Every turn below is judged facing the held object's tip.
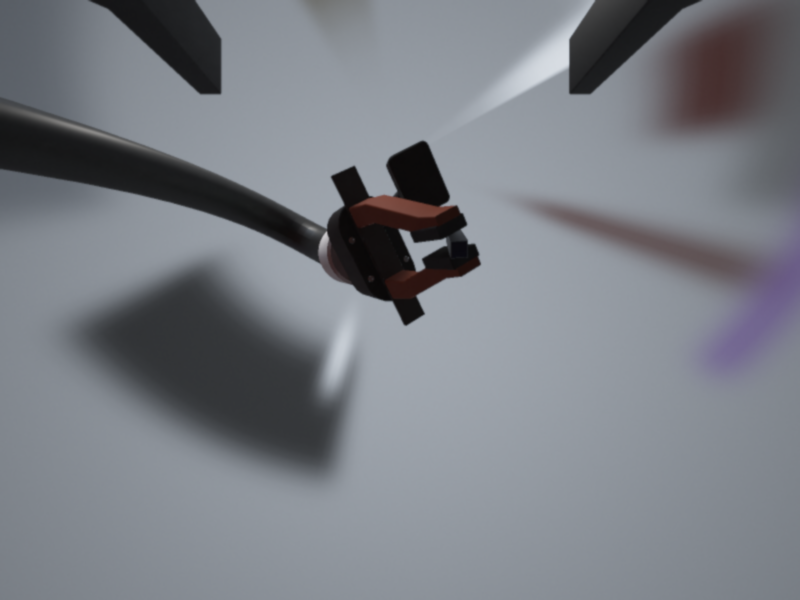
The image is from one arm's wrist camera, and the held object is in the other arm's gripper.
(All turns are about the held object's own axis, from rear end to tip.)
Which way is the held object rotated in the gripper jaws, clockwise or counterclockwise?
clockwise

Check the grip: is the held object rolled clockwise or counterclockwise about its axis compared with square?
clockwise

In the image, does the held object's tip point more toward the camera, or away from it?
toward
